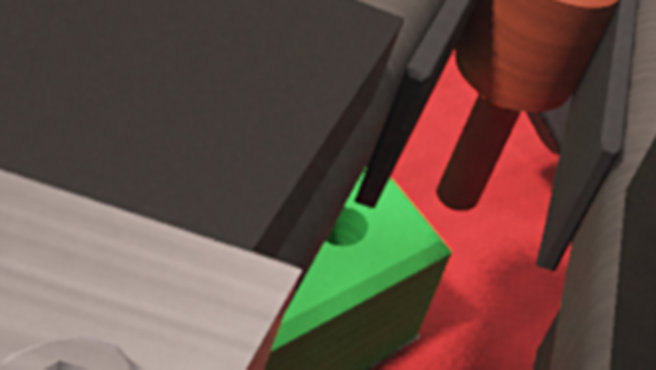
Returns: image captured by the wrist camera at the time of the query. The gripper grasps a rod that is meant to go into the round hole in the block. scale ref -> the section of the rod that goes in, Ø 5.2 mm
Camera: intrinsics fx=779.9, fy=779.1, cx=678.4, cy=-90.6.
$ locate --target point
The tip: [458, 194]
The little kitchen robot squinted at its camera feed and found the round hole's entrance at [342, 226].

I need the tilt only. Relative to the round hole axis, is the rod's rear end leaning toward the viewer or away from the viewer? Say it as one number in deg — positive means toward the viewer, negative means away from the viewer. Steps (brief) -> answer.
If it were straight, the rod would be seen about 46° from end-on
It's seen about 46° from end-on
Its rear end leans 46 - 46 = 0°
Final answer: 0
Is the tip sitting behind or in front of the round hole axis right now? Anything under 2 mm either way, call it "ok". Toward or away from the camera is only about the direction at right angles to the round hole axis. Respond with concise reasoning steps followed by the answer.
Tip at [458, 194], round hole at [342, 226]
Gap along the axis ≈ 16.7 mm
Pushed straight in, it lands at [417, 291]
Its miss has a component of 44.3 px toward the viewer
Scale that way ≈ 6.86 px/mm
Offset = 44.3 / 6.86 = 6.5 mm
Final answer: In front
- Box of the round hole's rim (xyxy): [316, 207, 368, 246]
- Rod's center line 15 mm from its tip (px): [503, 95]
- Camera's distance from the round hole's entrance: 11.6 cm
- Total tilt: 2°
